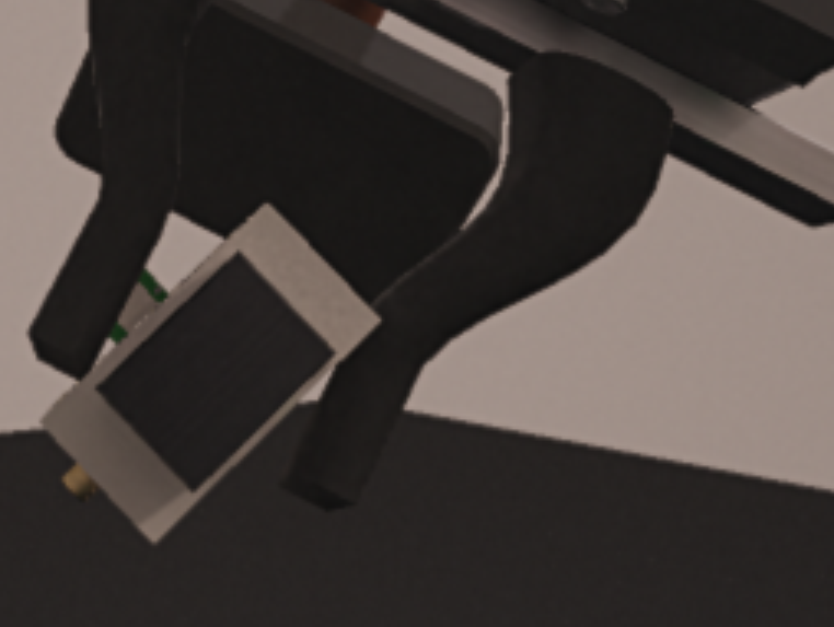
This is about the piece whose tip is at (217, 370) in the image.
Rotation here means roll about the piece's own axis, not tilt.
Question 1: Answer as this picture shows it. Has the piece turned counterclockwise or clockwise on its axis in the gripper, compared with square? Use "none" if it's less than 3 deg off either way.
clockwise

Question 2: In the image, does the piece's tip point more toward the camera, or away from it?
toward
